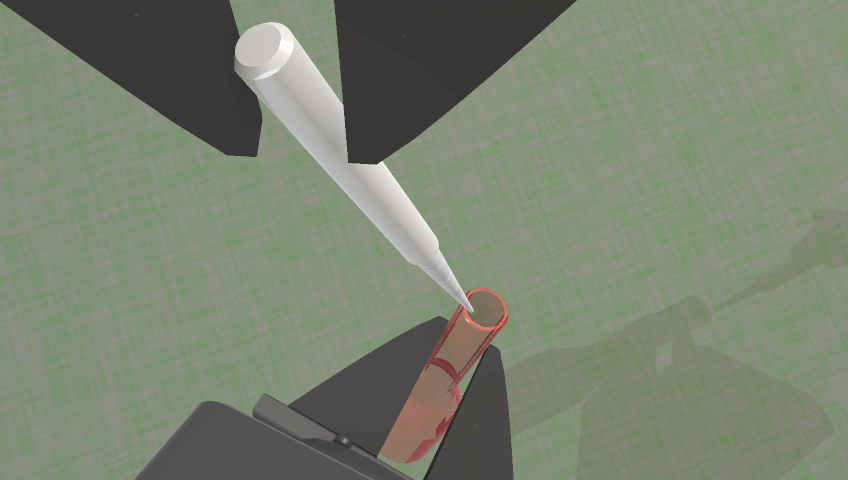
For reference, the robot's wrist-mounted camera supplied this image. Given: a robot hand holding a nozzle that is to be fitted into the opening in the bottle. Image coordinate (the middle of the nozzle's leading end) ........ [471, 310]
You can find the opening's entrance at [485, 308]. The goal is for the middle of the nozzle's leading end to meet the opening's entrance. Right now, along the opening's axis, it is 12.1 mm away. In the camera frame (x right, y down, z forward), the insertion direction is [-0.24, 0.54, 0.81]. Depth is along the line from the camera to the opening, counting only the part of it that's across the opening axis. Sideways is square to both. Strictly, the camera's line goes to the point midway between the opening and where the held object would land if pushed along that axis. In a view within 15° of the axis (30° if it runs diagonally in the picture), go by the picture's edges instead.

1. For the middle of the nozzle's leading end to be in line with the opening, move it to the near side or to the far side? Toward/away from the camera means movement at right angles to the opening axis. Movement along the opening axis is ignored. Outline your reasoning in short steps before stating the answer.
Tip at [471, 310], opening at [485, 308]
Gap along the axis ≈ 12.1 mm
Pushed straight in, it lands at [459, 329]
Its miss has a component of 32.1 px to the near side
Scale that way ≈ 2.91 px/mm
Offset = 32.1 / 2.91 = 11.0 mm
Answer: Far side
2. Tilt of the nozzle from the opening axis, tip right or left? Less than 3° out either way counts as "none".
Right
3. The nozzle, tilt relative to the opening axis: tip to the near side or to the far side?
Far side
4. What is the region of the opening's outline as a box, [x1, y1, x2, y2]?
[465, 290, 504, 327]
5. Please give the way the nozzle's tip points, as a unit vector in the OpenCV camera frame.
[0.26, 0.34, 0.90]
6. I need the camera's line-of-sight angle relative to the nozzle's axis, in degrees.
18°
